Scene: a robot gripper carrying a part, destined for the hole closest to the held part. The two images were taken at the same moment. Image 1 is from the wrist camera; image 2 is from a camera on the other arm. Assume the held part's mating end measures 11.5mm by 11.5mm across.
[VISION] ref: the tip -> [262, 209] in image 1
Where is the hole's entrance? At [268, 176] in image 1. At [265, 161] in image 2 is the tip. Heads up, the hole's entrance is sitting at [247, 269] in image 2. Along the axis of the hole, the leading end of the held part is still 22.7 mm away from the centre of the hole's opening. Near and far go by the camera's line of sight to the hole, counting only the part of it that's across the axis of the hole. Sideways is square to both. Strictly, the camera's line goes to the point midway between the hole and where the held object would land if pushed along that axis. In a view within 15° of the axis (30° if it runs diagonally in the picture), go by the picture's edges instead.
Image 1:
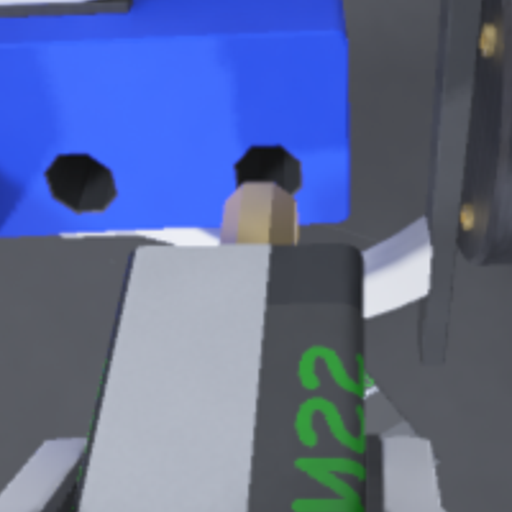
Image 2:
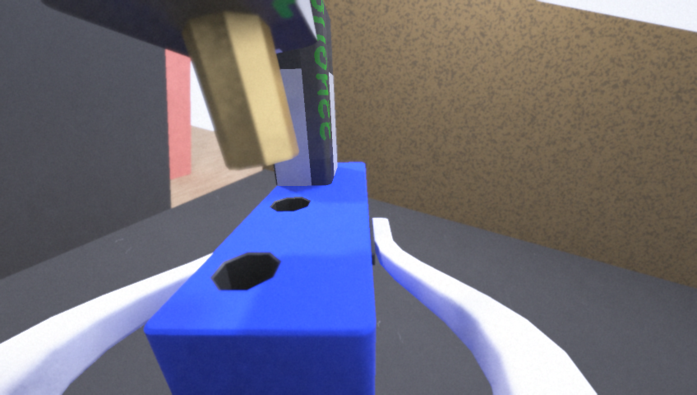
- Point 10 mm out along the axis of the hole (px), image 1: [267, 205]
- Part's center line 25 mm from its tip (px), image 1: [250, 326]
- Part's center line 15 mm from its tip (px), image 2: [238, 68]
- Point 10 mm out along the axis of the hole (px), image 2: [238, 226]
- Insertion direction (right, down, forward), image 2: [0.02, 0.93, 0.37]
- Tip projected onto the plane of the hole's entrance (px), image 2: [281, 268]
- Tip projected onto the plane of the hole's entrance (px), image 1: [265, 140]

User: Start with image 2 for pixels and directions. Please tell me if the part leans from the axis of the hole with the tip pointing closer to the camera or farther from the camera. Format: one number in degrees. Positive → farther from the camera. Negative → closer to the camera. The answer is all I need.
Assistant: -7

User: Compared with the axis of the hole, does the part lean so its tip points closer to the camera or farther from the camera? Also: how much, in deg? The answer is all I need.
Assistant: 7 deg closer

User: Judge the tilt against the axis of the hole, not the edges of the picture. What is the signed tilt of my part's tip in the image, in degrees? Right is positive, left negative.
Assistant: 6°

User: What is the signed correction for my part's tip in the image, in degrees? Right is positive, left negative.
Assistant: -6°

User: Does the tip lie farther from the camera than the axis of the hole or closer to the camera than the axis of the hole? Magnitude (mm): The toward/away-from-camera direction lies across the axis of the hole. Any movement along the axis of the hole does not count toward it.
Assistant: 3.0 mm closer

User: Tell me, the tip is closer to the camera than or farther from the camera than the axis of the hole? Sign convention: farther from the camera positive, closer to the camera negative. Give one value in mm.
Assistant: -3.0

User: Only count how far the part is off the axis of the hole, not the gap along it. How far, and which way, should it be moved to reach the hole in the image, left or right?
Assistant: 6.5 mm left

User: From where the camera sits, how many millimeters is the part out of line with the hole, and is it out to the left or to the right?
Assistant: 6.5 mm, to the right

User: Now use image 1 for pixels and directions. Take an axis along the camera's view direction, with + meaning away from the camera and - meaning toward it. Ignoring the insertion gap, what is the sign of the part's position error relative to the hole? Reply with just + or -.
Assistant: -

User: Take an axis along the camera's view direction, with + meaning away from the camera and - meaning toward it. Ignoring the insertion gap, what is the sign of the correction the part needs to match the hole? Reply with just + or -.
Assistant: +
